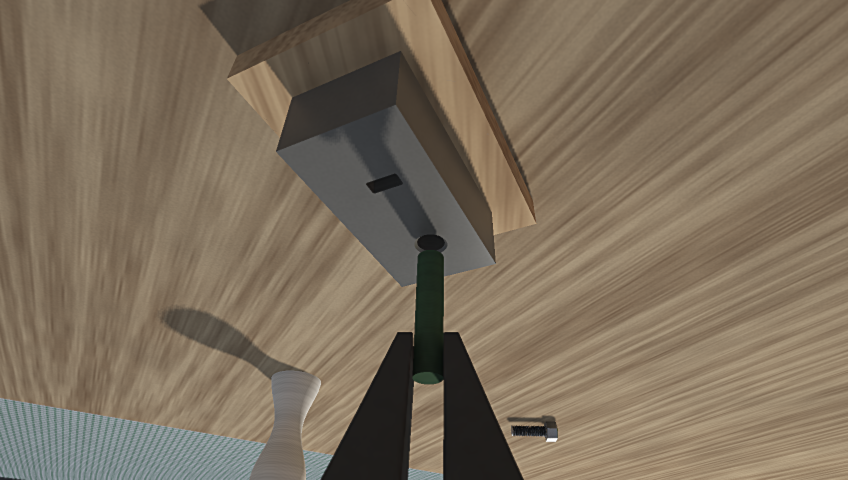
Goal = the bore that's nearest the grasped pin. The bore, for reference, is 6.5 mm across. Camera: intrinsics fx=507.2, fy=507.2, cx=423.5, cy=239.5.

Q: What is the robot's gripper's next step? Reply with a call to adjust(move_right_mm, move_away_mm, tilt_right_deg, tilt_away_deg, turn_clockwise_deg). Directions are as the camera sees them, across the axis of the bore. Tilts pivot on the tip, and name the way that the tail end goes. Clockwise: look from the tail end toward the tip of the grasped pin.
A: adjust(0.0, -0.1, 0, 0, 0)
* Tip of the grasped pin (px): (430, 257)
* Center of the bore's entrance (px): (430, 244)
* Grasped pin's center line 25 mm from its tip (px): (428, 359)
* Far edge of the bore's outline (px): (430, 253)
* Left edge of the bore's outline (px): (416, 244)
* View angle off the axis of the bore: 53 degrees
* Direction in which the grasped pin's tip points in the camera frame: [0.03, -0.79, 0.62]
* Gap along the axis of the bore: 3.7 mm
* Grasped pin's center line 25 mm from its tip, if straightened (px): (428, 359)
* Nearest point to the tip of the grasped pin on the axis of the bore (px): (430, 257)
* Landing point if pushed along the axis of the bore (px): (430, 245)
